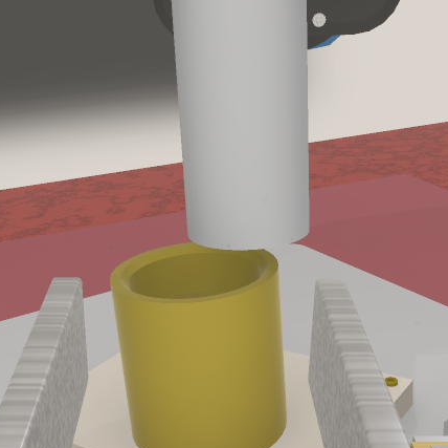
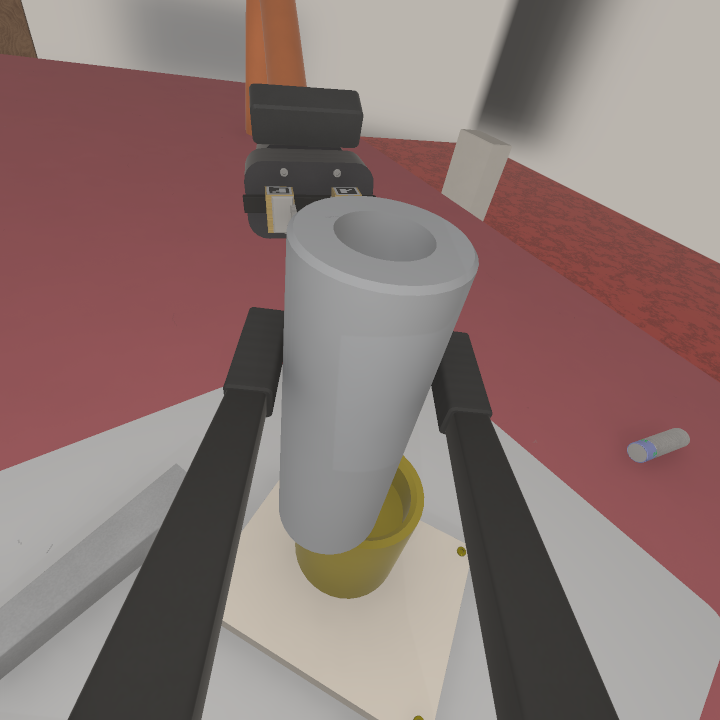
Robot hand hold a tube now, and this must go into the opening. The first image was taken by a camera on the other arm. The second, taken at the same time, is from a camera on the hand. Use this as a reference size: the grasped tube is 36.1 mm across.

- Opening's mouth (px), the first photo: (193, 269)
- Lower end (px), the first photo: (248, 231)
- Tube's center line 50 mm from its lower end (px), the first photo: (241, 55)
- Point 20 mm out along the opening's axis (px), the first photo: (187, 202)
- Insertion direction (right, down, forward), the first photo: [0.09, 0.92, 0.37]
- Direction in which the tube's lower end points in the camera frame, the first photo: [0.06, 0.94, 0.35]
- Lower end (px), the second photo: (329, 502)
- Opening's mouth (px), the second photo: (365, 487)
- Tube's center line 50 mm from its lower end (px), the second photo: (346, 418)
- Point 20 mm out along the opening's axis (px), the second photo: (375, 458)
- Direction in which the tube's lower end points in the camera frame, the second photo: [-0.15, 0.72, 0.68]
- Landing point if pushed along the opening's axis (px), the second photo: (326, 512)
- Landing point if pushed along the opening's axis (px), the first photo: (249, 253)
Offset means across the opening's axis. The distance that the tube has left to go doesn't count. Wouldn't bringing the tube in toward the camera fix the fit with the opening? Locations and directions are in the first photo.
Yes
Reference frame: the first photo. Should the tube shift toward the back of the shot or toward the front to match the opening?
Toward the front
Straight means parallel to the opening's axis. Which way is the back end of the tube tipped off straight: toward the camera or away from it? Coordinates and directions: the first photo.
The back end is tipped away from the camera.
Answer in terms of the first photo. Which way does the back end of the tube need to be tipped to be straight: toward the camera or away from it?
The back end needs to be tipped toward the camera.
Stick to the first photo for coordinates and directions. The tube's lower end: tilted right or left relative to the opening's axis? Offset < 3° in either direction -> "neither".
neither
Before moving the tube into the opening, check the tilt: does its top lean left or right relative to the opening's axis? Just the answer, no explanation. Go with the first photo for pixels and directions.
Right
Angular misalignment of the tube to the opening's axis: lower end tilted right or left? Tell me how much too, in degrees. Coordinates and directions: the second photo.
Right, 1°
